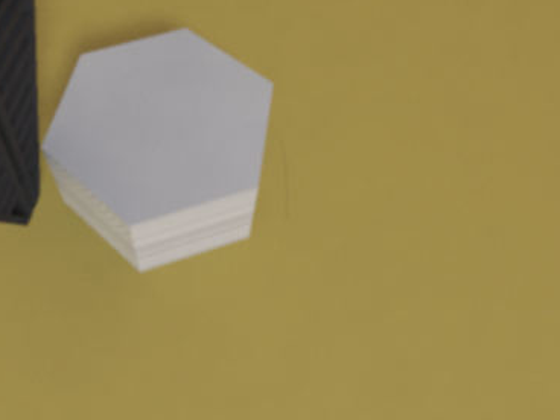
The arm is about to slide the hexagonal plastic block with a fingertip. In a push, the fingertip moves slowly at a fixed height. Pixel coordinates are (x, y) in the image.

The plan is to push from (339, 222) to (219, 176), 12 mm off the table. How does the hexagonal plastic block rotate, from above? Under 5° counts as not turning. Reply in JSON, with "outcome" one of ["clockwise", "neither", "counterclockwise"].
{"outcome": "neither"}

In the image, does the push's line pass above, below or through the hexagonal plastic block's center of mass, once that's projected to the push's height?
Through it

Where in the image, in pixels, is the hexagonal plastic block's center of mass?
(164, 145)
